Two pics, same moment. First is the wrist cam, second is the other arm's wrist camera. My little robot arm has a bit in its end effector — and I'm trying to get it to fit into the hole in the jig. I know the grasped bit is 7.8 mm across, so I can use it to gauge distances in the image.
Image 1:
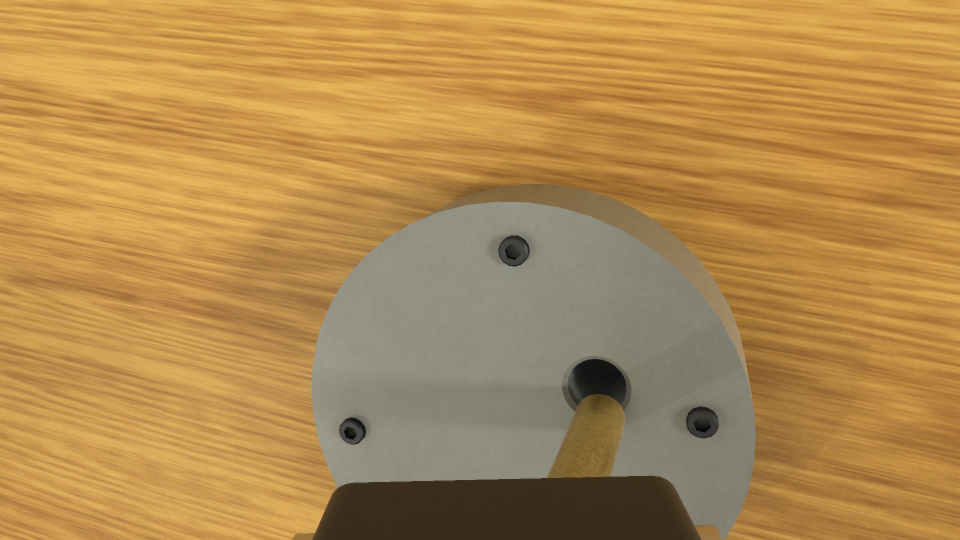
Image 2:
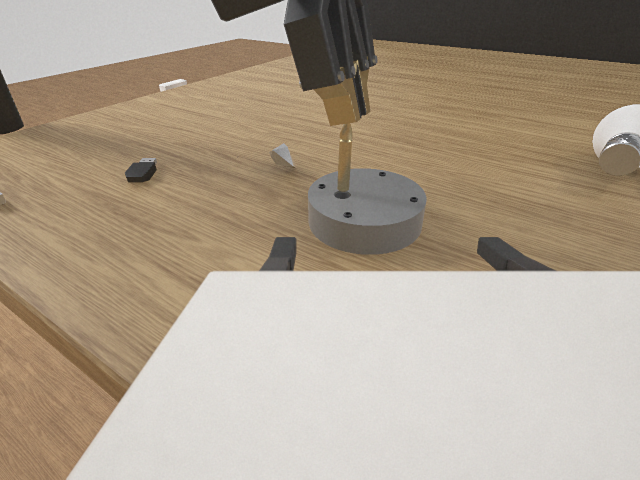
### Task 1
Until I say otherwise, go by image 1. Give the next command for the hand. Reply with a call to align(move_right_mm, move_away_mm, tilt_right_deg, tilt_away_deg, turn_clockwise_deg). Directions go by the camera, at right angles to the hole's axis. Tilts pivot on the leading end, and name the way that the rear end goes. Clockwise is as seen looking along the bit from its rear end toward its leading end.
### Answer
align(-2.0, -3.3, 1, 0, 0)
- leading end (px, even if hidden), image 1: (601, 414)
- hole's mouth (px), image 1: (596, 388)
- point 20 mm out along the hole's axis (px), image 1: (577, 447)
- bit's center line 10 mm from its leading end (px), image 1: (591, 443)
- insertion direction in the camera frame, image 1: [0.28, -0.24, 0.93]
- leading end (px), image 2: (343, 189)
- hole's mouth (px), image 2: (342, 194)
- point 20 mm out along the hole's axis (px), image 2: (343, 166)
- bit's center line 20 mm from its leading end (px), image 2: (344, 161)
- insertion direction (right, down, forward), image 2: [0.01, 0.82, 0.58]
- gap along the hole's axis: 1.7 mm
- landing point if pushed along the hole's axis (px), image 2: (343, 191)
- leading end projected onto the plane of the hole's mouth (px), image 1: (602, 410)
